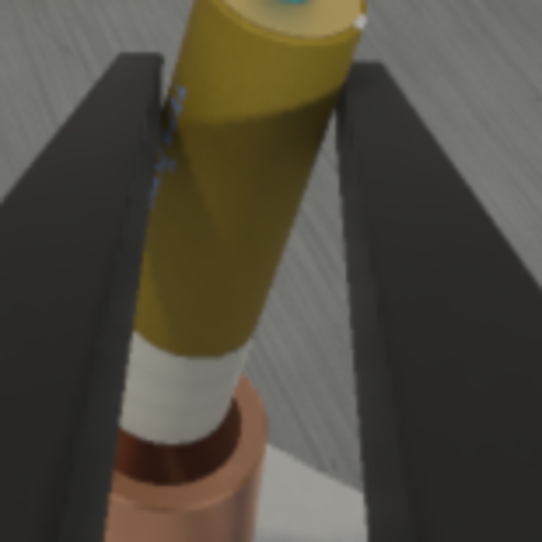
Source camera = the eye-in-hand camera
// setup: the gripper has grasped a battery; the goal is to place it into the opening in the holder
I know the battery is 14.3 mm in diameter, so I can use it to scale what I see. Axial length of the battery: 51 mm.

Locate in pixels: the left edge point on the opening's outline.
(85, 410)

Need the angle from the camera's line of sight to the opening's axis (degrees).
39°

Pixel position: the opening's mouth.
(163, 418)

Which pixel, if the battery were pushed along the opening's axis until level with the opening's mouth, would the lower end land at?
(156, 413)

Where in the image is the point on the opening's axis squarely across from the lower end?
(165, 390)

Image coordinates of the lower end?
(159, 385)

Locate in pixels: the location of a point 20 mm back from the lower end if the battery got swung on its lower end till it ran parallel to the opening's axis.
(171, 239)

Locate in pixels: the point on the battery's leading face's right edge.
(228, 399)

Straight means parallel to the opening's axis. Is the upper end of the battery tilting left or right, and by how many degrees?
Right, 9 degrees

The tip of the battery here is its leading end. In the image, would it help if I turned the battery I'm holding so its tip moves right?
Yes

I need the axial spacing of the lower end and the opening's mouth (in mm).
4.1 mm
